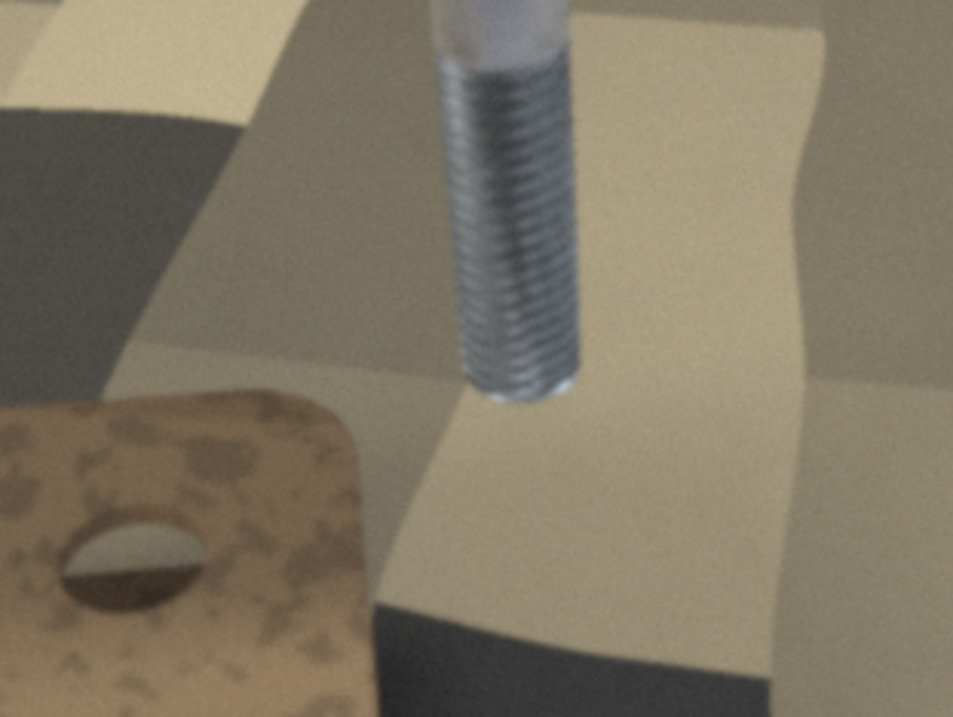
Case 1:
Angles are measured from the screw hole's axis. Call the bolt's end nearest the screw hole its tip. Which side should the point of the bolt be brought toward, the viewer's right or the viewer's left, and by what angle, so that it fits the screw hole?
The viewer's left, 3°
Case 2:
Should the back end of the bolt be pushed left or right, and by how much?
Right, 3°
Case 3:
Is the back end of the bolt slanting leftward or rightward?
It slants leftward.
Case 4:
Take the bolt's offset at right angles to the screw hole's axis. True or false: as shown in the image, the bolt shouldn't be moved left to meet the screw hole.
False
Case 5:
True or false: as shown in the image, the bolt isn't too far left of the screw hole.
True
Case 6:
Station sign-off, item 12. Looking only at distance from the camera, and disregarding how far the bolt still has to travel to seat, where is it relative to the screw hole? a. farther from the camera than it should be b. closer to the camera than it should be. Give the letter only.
a
